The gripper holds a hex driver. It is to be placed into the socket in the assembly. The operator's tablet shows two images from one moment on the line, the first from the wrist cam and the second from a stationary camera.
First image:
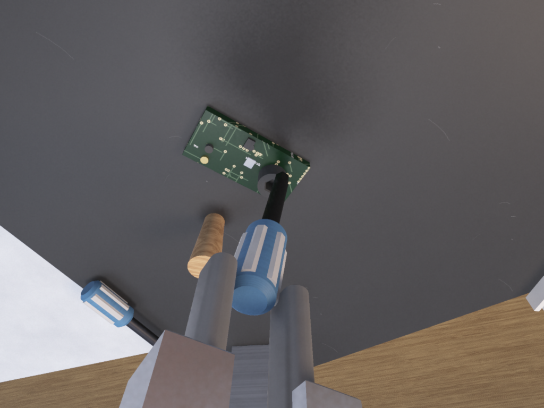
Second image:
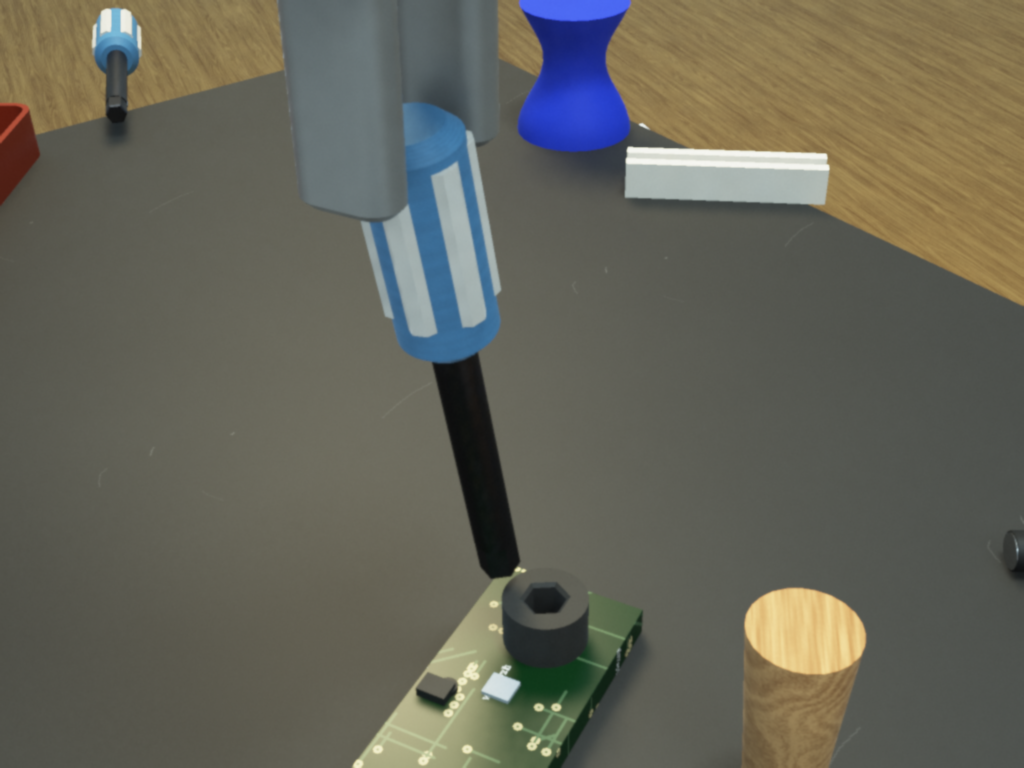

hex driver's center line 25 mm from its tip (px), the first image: (277, 194)
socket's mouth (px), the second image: (545, 597)
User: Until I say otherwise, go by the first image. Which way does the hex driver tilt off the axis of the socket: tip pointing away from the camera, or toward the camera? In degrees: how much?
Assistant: 7° away
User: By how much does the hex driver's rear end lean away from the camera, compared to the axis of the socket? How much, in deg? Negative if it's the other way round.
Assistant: -7
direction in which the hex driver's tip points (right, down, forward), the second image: [0.14, 0.74, 0.66]
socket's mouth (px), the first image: (272, 186)
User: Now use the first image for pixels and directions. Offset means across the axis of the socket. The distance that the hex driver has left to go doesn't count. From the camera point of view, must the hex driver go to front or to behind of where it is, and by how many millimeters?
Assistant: To behind, 10 mm
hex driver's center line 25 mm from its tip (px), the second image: (484, 491)
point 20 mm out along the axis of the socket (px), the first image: (271, 203)
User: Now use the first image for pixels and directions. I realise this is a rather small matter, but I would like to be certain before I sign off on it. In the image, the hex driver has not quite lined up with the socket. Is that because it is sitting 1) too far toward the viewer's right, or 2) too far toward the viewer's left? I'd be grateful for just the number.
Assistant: 1
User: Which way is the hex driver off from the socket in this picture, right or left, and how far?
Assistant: Right, 7 mm
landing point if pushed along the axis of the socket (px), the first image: (282, 174)
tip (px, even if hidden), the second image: (500, 565)
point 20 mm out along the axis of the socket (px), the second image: (544, 531)
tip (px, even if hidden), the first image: (282, 177)
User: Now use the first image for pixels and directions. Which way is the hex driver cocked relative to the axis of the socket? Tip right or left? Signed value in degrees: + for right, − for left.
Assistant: +7
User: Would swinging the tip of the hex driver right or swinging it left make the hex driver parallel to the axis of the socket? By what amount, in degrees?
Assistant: 7° left
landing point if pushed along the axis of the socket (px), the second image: (501, 580)
